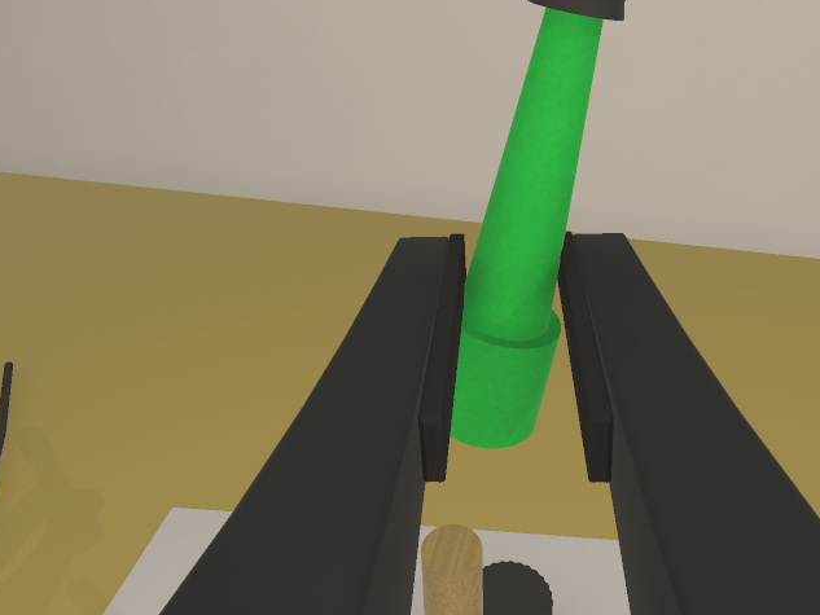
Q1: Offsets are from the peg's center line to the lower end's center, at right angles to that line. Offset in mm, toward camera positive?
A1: -8.3 mm
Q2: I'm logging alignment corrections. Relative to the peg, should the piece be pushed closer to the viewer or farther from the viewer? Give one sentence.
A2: It should be pushed closer to the viewer.
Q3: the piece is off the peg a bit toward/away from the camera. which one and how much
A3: away, 8.3 mm
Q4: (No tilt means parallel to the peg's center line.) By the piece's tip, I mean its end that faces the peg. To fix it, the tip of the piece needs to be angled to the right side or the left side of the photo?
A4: It needs to be angled to the right side.
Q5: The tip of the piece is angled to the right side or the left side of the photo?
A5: It is angled to the left side.
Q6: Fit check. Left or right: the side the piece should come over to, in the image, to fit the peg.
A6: Left
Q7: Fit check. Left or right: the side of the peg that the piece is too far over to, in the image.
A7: Right
